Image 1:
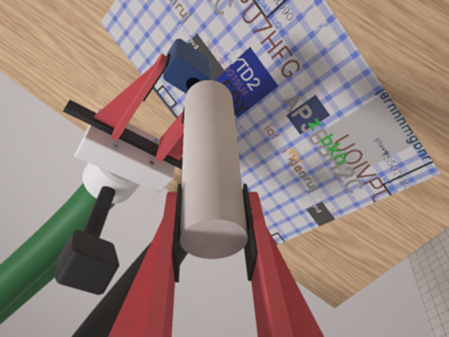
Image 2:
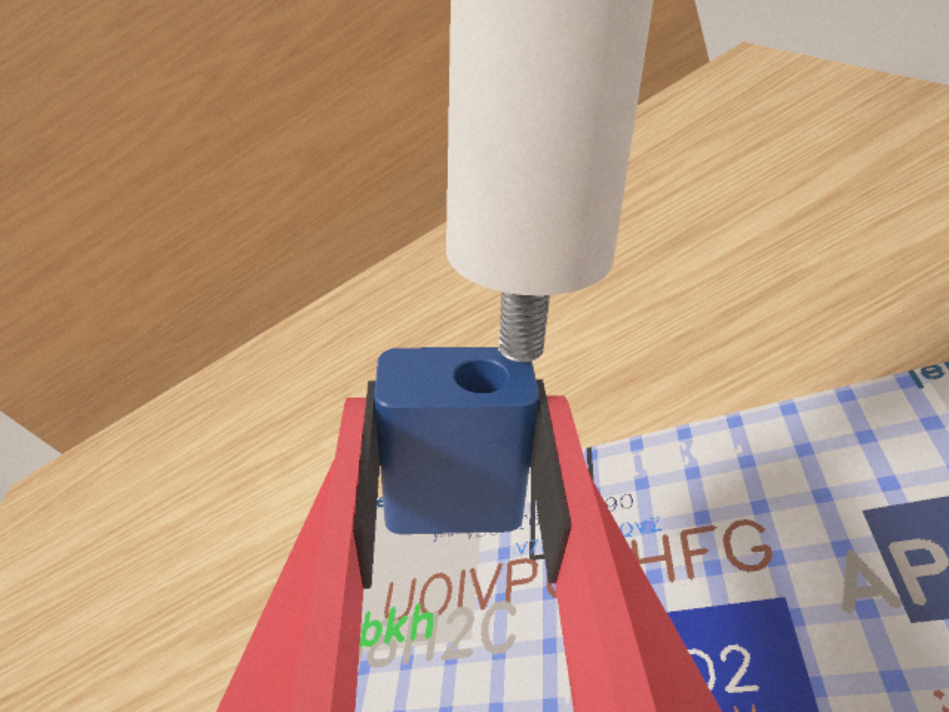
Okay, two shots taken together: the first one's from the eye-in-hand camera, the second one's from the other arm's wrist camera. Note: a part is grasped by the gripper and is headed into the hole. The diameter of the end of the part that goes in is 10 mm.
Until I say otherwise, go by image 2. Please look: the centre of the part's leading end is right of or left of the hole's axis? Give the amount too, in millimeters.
right, 8 mm
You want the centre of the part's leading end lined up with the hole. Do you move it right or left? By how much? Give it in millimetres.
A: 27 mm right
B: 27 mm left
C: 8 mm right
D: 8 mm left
D
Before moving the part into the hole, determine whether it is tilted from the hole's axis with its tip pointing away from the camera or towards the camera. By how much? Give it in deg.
away, 1°
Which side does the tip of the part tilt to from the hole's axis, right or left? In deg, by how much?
right, 1°
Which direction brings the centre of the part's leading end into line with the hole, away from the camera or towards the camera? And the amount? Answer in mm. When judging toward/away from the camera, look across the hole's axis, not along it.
towards, 7 mm
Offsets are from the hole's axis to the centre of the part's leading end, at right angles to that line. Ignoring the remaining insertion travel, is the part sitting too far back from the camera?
Yes.
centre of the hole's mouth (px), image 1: (193, 84)
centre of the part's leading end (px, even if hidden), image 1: (208, 86)
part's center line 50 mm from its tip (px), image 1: (209, 124)
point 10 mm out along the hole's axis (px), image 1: (193, 91)
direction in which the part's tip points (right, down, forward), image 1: [-0.05, -0.67, 0.74]
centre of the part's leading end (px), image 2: (521, 349)
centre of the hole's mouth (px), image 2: (481, 375)
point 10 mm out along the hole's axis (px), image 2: (483, 335)
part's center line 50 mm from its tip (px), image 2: (541, 108)
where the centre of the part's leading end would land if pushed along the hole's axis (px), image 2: (520, 357)
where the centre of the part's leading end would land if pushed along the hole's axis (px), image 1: (208, 85)
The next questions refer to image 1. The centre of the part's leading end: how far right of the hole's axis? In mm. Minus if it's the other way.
11
